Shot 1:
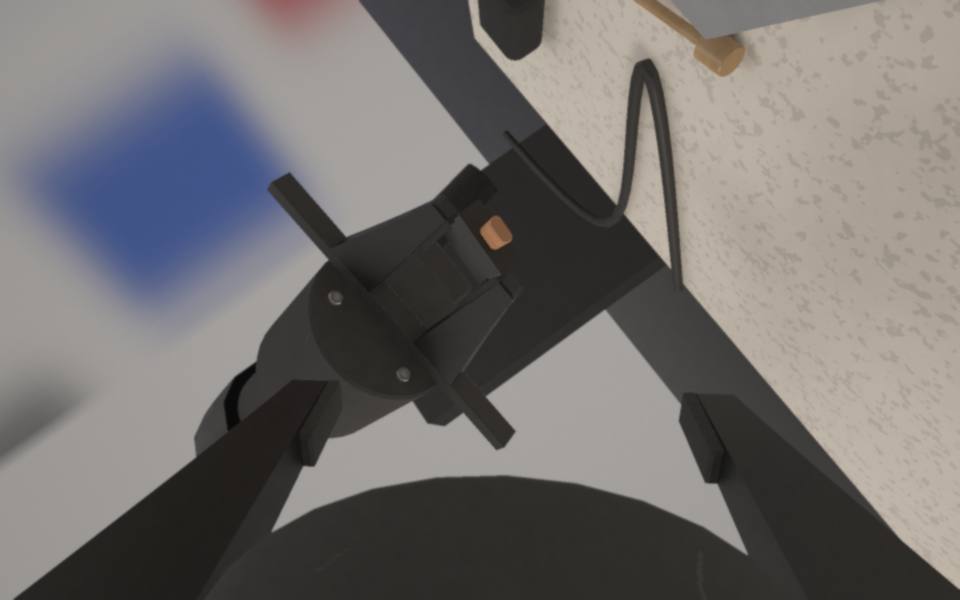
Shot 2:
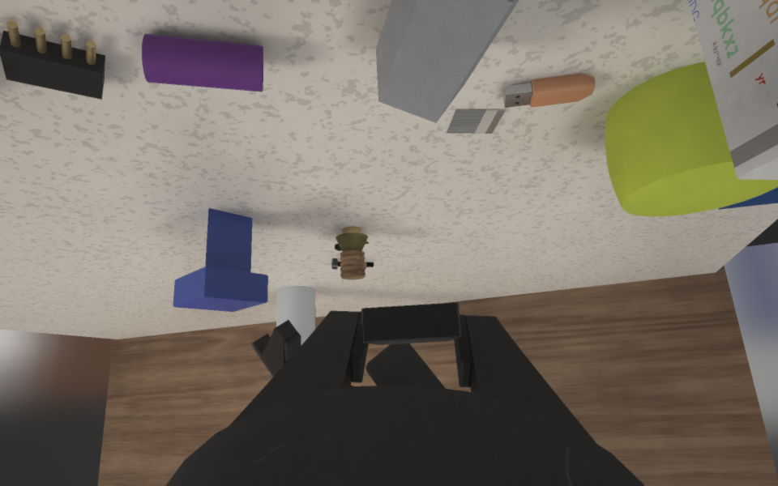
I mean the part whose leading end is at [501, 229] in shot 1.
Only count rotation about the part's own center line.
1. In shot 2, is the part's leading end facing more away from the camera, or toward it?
Away

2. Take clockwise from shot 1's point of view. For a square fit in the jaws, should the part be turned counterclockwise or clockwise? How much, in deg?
5 deg counterclockwise
